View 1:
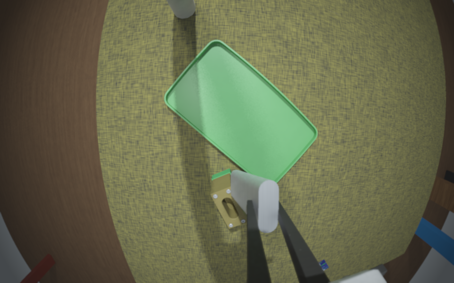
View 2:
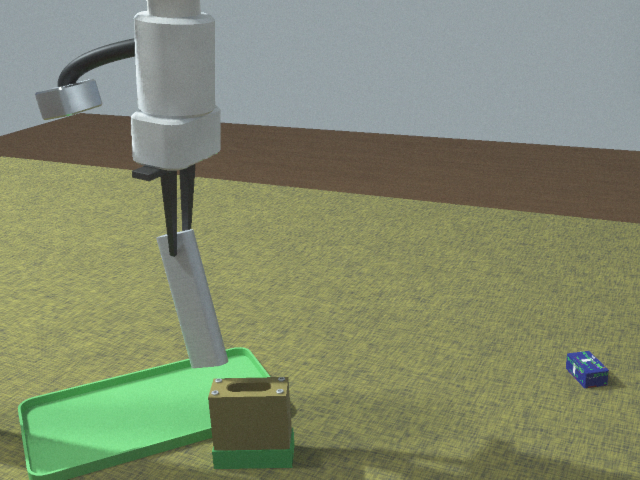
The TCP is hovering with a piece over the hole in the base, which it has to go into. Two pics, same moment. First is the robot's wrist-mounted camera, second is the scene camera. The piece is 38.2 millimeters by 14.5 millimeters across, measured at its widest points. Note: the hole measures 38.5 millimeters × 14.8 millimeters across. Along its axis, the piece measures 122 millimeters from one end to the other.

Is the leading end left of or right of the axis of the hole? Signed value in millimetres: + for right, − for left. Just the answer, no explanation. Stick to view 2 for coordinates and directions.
-32
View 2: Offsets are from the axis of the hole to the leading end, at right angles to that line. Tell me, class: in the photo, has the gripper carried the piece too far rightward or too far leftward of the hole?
It has carried it too far leftward.
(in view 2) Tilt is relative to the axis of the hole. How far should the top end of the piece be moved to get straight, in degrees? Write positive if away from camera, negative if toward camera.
-15°
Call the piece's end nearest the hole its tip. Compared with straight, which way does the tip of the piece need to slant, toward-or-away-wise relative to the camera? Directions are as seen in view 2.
Away from the camera
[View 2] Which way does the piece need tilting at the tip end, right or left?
Left
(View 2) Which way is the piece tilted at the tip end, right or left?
Right
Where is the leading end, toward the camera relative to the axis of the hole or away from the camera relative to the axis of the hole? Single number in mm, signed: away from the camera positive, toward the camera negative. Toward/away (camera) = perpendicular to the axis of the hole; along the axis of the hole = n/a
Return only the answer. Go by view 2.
30
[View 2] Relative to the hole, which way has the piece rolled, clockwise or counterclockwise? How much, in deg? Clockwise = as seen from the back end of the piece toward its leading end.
24° clockwise
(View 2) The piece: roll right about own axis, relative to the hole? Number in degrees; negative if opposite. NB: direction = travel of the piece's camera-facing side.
-24
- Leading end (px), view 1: [236, 184]
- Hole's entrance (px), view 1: [230, 208]
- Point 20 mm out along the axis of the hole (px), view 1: [230, 216]
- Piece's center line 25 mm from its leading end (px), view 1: [240, 187]
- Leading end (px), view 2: [210, 364]
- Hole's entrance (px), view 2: [249, 386]
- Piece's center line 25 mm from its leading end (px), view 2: [202, 338]
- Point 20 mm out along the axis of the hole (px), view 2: [247, 366]
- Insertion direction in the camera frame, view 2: [0.04, 0.93, 0.36]
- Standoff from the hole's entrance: 9 mm
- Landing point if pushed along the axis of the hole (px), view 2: [210, 373]
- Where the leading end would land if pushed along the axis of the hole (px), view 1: [235, 181]
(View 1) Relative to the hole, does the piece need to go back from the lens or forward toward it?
Back from the lens, 43 mm.
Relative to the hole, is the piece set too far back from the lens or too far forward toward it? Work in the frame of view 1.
Too far forward toward the lens, 43 mm.
